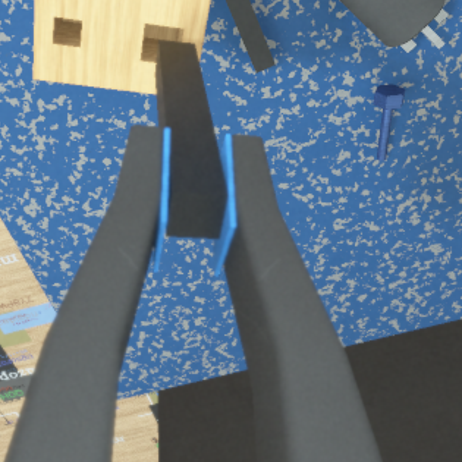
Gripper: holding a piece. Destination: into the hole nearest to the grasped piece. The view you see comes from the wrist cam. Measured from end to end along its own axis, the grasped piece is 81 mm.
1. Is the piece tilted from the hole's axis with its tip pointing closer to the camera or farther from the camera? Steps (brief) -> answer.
If it were straight, the piece would be seen about 21° from end-on
It's seen about 23° from end-on
Its rear end leans 23 - 21 = 2° farther from the camera, so its tip points closer to the camera
So: closer
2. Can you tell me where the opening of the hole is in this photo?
(161, 45)
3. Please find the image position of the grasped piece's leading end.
(174, 58)
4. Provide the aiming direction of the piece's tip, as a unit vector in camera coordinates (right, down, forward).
[-0.08, -0.57, 0.82]
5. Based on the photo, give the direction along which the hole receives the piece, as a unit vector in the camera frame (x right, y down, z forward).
[-0.06, -0.54, 0.84]
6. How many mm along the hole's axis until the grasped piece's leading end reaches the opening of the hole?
11.4 mm
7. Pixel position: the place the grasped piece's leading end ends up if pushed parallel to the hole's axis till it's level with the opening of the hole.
(173, 46)
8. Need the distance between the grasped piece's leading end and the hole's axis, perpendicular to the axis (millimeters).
3.9 mm
